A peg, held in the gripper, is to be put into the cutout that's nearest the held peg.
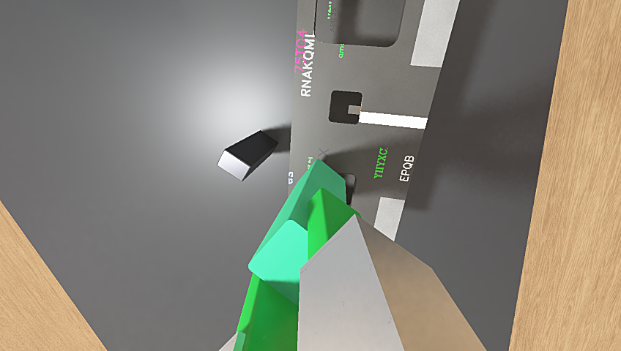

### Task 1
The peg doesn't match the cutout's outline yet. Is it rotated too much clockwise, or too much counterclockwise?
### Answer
It's rotated too much clockwise.

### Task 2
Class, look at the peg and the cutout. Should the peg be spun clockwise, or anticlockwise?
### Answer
anticlockwise

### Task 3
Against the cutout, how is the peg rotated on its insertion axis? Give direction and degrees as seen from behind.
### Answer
Clockwise 33°

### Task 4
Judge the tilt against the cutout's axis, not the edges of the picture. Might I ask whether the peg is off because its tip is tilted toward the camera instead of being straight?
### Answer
No

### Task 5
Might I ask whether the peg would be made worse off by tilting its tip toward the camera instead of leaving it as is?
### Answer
No

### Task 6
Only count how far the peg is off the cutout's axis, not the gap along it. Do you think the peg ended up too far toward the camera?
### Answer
Yes

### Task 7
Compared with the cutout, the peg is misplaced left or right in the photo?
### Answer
Left
